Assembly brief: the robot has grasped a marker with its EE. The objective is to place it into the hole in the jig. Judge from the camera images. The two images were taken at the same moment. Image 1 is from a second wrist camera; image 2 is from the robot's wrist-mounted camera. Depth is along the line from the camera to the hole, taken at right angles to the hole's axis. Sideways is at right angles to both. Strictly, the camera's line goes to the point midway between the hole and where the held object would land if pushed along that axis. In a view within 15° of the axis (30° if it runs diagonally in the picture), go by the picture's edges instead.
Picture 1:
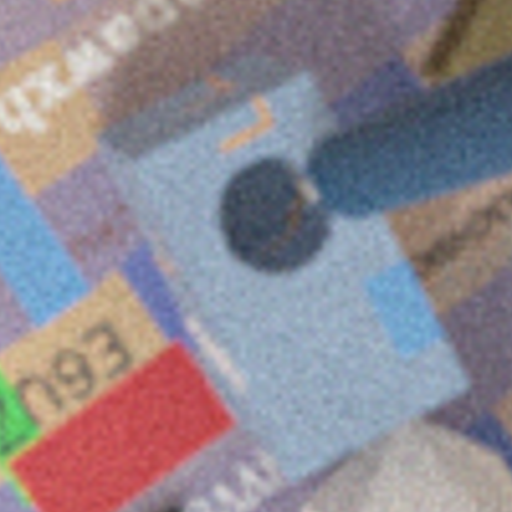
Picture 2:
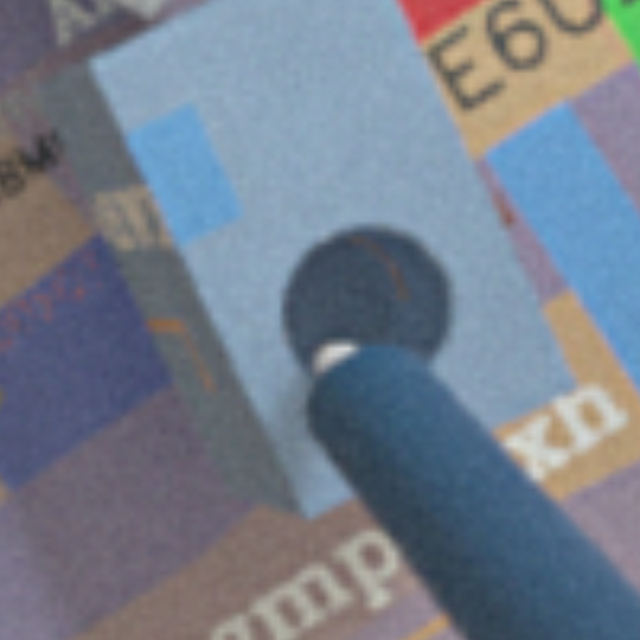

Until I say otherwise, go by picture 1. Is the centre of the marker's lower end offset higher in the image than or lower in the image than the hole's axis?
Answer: Higher

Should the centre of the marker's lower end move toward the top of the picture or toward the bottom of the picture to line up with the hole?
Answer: Down

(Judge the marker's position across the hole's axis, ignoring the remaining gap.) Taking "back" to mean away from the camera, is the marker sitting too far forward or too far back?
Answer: too far back

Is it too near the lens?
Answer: No

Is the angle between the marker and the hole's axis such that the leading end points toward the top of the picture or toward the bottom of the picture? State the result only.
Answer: Down
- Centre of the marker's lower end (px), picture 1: (306, 190)
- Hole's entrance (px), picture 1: (276, 215)
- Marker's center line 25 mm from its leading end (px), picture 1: (360, 170)
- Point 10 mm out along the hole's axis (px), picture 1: (295, 226)
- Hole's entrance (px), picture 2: (368, 312)
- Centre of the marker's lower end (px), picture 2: (323, 347)
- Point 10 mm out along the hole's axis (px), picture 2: (398, 312)
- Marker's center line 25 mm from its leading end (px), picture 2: (383, 419)
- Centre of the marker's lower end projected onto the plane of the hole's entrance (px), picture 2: (322, 347)
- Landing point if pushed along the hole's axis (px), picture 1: (305, 190)

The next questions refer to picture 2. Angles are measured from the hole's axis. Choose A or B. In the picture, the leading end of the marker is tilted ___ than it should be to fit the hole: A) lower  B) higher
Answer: B

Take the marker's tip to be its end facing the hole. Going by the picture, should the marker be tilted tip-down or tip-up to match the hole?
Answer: tip-down

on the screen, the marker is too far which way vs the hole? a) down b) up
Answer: a

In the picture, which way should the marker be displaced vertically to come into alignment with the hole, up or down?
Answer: Up
